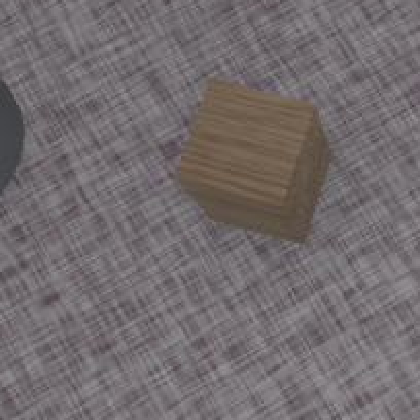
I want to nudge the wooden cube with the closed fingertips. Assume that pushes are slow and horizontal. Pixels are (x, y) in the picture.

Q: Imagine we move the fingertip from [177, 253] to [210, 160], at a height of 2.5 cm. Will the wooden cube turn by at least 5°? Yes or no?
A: Yes
